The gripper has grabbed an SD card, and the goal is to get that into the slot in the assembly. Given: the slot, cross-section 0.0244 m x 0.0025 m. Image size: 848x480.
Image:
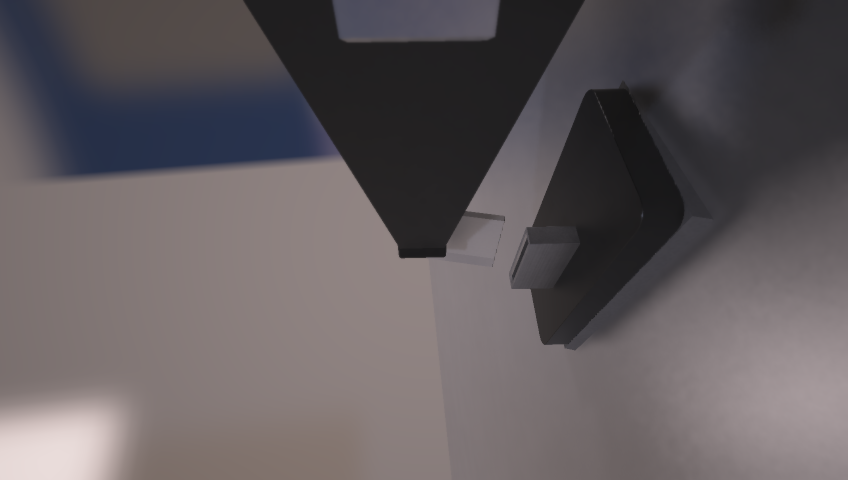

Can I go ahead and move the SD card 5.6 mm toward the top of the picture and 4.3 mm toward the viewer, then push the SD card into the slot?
Not yet. That move goes the wrong way. Tilt the SD card's rear end 9.1 deg toward the bottom of the picture and 5.3 deg toward the viewer, pivoting on its leading end. Twist it 4.9 deg clockwise, as seen from its rear end. Move the SD card 5.6 mm toward the bottom of the picture and 4.3 mm toward the viewer. Then push it straight in.
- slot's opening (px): (518, 260)
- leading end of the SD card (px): (498, 243)
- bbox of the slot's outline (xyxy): [510, 235, 527, 282]
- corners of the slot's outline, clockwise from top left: (526, 235), (527, 242), (511, 282), (510, 275)
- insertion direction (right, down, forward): [1.00, -0.02, 0.02]
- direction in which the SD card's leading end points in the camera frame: [0.99, 0.13, -0.08]
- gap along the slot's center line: 5.1 mm
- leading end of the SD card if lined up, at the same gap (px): (501, 261)
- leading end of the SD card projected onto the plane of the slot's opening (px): (514, 243)
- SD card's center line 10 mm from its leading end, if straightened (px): (467, 244)
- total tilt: 10.5 deg
